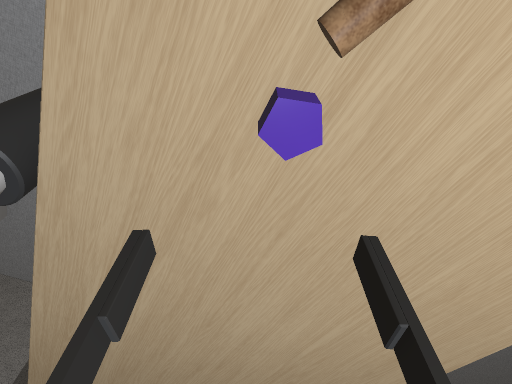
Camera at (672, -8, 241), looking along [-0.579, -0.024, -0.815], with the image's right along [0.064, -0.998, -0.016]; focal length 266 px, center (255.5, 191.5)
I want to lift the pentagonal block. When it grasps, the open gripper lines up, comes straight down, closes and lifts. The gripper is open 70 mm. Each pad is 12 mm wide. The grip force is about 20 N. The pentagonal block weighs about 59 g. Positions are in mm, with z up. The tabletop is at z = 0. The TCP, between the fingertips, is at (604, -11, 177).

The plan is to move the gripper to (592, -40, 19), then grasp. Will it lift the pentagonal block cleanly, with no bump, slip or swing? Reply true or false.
true
